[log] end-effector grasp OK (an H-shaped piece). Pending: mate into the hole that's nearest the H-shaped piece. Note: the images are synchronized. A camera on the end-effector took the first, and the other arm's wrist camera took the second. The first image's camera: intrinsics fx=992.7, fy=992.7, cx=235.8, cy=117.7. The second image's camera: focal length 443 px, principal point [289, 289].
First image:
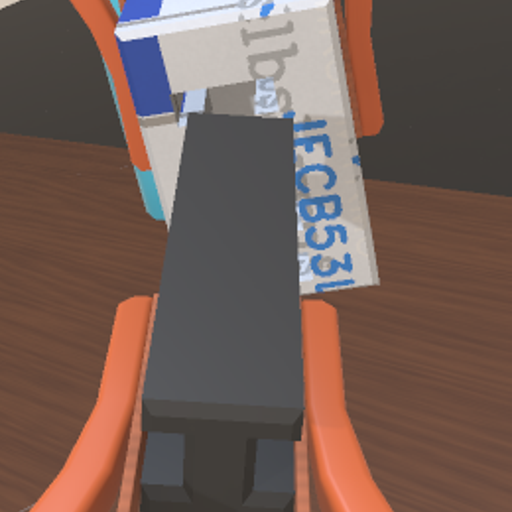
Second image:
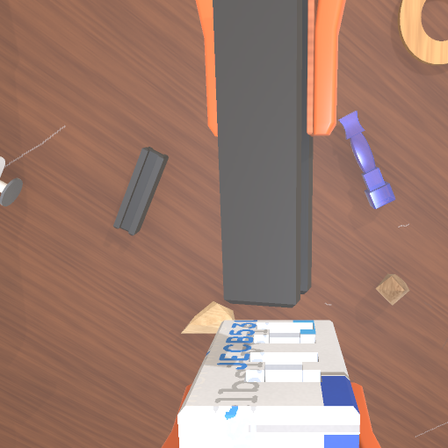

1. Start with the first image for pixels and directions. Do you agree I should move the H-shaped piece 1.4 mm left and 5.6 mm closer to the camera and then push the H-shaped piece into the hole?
Not yet. That move goes the wrong way. Twist the H-shaped piece 14° counterclockwise, as seen from its tail end. Shift the H-shaped piece 1.4 mm left and 5.6 mm farther from the camera. Then guide it straight in.

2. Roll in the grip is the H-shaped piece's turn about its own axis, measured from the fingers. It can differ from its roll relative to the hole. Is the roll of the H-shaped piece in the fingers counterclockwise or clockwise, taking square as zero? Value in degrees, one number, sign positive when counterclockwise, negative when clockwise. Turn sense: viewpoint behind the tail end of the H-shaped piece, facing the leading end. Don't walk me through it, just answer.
-3
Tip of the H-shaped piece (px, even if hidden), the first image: [238, 157]
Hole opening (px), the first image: [231, 131]
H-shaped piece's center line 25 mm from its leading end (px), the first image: [232, 255]
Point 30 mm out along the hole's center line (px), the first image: [223, 232]
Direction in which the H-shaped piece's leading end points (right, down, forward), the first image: [0.03, -0.46, 0.89]
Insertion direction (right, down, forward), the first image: [0.03, -0.46, 0.89]
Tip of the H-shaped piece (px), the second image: [270, 297]
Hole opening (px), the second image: [283, 366]
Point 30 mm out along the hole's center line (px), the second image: [283, 240]
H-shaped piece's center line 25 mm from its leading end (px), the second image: [268, 178]
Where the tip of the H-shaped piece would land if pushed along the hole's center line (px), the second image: [270, 375]
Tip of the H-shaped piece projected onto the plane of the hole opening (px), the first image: [241, 102]
